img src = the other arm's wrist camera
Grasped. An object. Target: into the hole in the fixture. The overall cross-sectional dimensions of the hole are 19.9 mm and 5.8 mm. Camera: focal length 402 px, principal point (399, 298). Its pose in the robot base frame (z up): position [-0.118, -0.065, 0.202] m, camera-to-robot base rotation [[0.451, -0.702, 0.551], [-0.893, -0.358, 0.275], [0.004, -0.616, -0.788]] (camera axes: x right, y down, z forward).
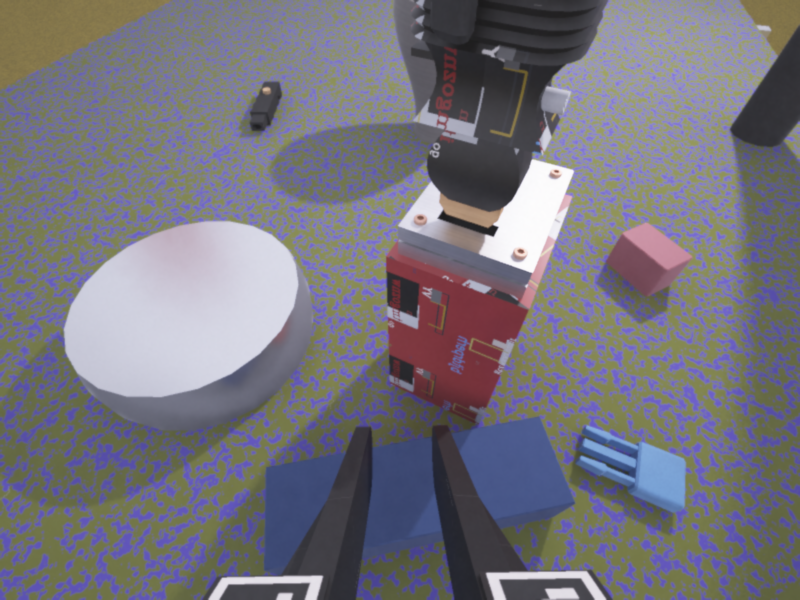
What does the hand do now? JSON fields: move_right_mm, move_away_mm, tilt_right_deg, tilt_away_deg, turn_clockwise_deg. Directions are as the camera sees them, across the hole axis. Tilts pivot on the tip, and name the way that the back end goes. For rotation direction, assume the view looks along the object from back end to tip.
{"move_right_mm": 0.0, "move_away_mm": -0.1, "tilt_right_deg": 0, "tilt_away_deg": 0, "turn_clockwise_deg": 0}

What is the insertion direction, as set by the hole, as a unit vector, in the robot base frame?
[0.00, 0.00, -1.00]

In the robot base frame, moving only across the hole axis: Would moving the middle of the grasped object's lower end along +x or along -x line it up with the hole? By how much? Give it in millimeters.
-x, 0.1 mm

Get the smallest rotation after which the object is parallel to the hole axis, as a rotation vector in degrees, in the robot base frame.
[0, 0, 0]

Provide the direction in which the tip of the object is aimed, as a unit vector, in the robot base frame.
[0.00, 0.00, -1.00]

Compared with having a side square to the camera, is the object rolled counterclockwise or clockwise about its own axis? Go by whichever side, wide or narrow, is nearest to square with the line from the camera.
Clockwise
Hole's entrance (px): (467, 222)
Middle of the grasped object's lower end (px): (469, 216)
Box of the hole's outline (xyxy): [436, 208, 499, 237]
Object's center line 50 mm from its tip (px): (500, 47)
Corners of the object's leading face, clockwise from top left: (451, 206), (491, 219), (487, 227), (446, 213)
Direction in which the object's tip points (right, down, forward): [-0.01, 0.61, 0.79]
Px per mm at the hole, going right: 3.1
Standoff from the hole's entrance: 2.4 mm
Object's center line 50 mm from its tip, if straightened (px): (499, 46)
